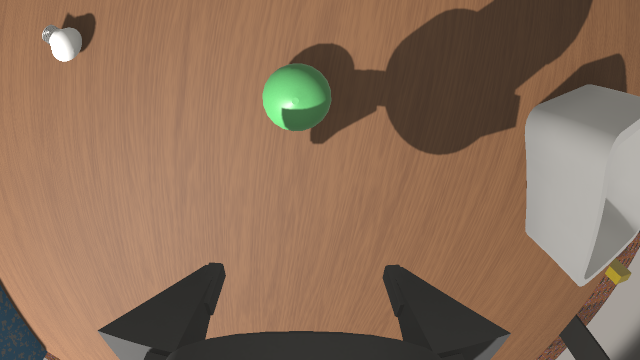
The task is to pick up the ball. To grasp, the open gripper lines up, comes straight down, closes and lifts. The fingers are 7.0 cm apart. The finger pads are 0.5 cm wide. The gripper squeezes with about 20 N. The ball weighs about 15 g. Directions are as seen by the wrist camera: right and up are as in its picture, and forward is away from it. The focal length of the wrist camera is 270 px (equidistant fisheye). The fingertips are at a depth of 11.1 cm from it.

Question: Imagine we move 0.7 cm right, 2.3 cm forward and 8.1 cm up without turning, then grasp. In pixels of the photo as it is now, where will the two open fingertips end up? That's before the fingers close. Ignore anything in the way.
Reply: (252, 98) and (386, 103)

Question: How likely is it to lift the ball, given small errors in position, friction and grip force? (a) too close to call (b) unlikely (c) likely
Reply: a
